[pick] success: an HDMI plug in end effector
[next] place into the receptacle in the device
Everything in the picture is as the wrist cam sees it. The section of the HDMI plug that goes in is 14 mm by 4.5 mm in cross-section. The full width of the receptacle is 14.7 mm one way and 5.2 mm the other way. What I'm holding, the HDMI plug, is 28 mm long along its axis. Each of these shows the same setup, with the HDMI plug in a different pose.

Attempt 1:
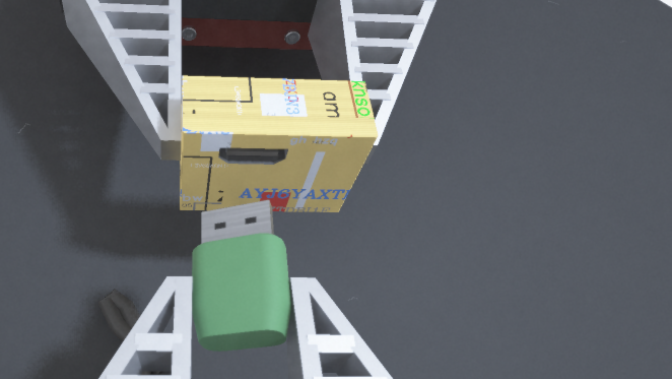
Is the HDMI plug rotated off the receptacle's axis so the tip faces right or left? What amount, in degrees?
2 deg right
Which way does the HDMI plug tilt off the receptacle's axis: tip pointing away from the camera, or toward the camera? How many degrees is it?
0 deg
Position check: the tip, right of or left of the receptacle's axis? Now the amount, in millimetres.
4.0 mm left
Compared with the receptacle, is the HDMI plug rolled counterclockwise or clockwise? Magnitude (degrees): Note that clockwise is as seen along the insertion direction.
22 deg counterclockwise
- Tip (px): (237, 211)
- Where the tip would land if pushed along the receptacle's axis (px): (234, 158)

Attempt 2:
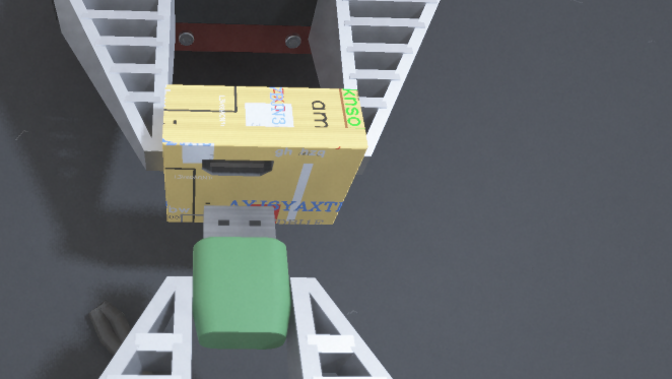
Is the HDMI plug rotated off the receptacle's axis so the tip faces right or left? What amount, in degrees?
0 deg
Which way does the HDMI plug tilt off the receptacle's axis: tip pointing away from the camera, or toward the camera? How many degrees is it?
1 deg away
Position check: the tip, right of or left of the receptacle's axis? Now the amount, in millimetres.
0.1 mm left
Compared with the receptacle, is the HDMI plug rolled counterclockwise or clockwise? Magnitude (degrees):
1 deg counterclockwise
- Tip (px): (237, 211)
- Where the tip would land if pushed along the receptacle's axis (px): (236, 177)
